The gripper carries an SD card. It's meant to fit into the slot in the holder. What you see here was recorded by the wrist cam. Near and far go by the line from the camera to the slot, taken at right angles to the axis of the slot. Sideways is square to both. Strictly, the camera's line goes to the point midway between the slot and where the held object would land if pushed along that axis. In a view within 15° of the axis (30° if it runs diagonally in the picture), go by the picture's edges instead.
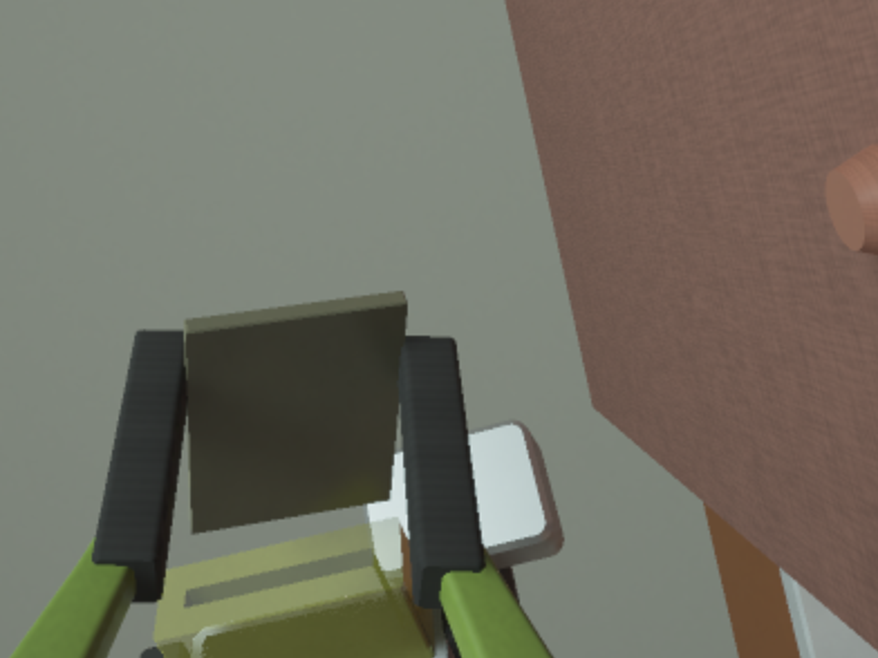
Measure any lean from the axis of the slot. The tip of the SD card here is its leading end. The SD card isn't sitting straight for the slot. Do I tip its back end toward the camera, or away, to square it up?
Away
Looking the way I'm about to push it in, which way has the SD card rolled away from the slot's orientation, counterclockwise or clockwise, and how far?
Counterclockwise, 12°.
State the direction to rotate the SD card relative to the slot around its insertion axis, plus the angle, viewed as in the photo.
clockwise, 12°
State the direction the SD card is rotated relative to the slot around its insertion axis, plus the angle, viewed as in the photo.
counterclockwise, 12°
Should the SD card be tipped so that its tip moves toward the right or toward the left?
Its tip should move toward the right.
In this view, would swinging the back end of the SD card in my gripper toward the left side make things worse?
No
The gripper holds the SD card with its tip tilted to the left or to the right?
The tip is tilted to the left.
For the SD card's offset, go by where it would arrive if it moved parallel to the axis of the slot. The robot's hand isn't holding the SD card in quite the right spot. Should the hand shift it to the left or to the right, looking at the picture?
It should shift it to the left.
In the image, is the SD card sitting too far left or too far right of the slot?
Right
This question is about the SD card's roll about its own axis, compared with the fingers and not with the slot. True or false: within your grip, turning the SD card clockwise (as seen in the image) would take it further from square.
False
